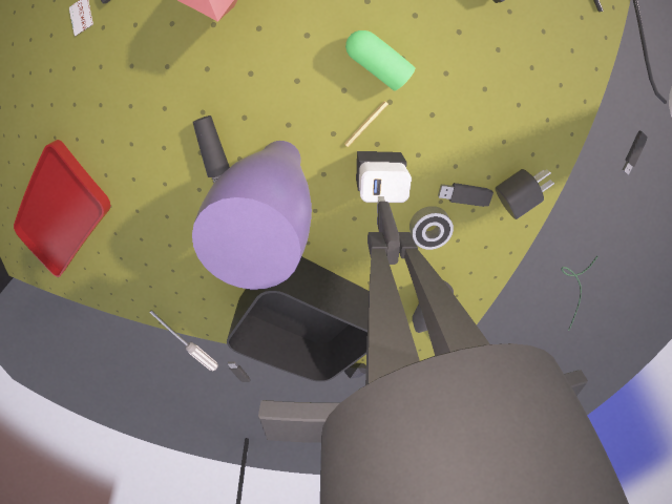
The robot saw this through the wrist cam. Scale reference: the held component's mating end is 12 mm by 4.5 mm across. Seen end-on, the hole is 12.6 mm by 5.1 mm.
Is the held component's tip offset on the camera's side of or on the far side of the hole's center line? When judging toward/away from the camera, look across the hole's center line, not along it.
far side
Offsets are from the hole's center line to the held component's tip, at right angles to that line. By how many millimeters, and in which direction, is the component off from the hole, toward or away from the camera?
3.0 mm away from the camera
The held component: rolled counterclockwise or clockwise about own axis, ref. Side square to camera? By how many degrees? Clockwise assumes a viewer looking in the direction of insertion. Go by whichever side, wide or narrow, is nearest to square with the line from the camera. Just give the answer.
clockwise, 16°
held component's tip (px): [380, 204]
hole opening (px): [377, 187]
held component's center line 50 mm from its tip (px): [392, 249]
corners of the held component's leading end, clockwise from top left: [377, 196], [384, 196], [383, 212], [376, 212]
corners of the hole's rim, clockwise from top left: [374, 179], [381, 179], [379, 195], [373, 195]
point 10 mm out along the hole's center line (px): [378, 193]
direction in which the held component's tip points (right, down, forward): [0.00, -0.58, 0.81]
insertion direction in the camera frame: [0.00, -0.58, 0.81]
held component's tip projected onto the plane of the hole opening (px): [376, 191]
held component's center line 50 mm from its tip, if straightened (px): [392, 249]
